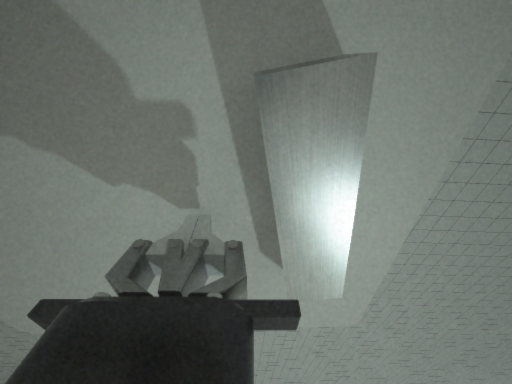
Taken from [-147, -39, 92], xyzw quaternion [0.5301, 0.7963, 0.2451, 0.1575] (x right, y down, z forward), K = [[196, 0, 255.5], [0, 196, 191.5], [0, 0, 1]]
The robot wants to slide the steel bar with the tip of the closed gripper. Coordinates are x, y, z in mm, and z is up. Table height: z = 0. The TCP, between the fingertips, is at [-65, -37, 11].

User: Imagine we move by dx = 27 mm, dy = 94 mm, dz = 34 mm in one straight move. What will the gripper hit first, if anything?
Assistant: Nothing

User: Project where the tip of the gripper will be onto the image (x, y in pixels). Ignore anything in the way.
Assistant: [334, 341]

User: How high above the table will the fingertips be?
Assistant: 46 mm

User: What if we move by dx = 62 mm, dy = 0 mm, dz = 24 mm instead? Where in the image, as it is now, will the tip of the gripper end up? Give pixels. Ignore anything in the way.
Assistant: [167, 320]
